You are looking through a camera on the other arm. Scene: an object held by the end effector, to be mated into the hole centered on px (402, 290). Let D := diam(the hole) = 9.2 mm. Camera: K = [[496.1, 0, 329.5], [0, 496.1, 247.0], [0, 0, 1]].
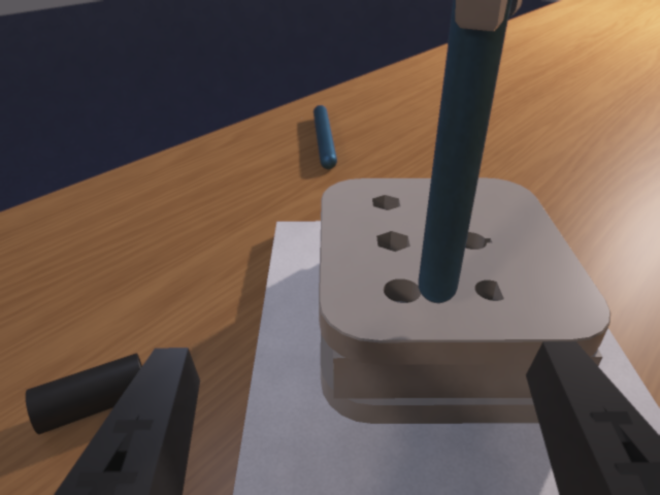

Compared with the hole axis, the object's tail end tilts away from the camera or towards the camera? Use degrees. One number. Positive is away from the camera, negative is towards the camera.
0.0

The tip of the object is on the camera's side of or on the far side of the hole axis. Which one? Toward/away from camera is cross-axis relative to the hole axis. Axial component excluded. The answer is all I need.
camera's side

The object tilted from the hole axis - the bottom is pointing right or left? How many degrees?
0.0°

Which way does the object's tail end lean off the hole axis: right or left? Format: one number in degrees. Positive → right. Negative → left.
0.0

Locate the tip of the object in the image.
x=435, y=298

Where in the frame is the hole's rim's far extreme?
x=404, y=279

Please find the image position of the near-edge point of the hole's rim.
x=400, y=302

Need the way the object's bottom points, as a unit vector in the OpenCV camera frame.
[0.01, 0.81, 0.58]

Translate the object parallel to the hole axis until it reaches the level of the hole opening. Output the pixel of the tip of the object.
x=433, y=314

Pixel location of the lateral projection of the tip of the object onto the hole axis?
x=403, y=275
